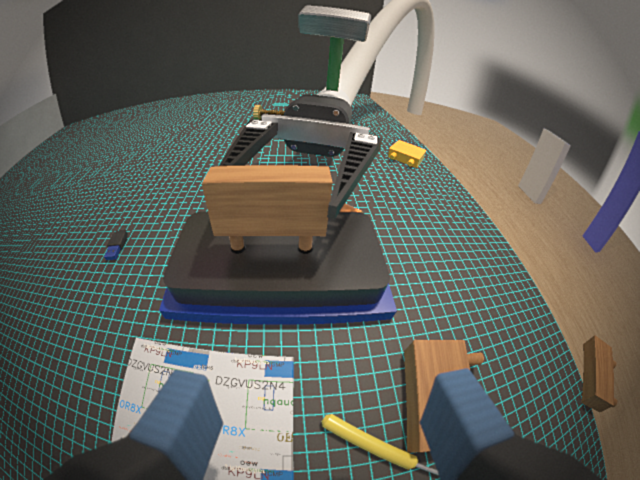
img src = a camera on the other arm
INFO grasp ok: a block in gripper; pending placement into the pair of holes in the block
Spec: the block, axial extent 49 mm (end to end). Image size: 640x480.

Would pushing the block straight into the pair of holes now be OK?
Yes. It's lined up and straight, so guide it straight in.
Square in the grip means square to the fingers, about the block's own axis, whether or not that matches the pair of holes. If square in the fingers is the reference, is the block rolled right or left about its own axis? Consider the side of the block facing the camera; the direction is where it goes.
Right
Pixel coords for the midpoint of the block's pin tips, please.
(271, 246)
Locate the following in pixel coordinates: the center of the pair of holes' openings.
(271, 248)
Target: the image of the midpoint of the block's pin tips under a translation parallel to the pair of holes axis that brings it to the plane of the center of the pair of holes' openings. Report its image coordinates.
(271, 247)
